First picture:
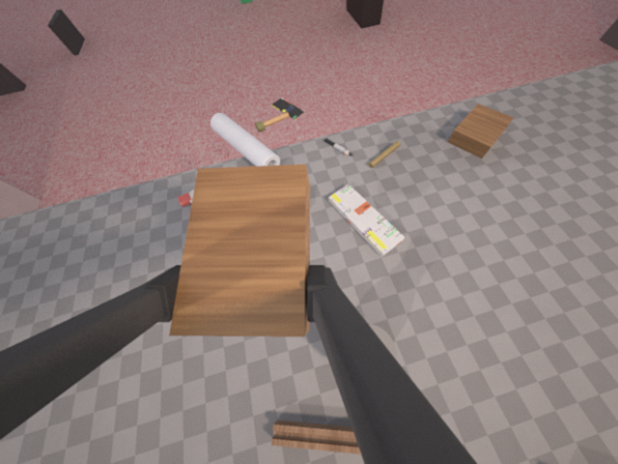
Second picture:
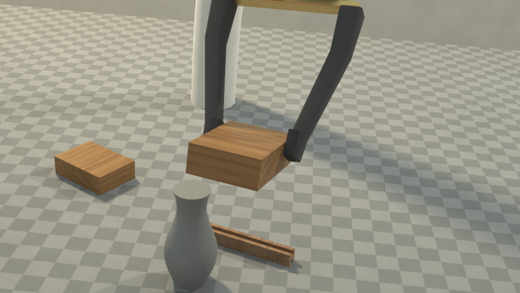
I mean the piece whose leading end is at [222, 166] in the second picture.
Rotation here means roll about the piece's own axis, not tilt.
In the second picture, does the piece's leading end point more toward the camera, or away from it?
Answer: Toward

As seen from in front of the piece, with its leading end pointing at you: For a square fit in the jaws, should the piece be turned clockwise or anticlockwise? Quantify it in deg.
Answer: Anticlockwise, 4°

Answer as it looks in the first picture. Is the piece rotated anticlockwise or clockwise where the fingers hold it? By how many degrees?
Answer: Anticlockwise, 4°
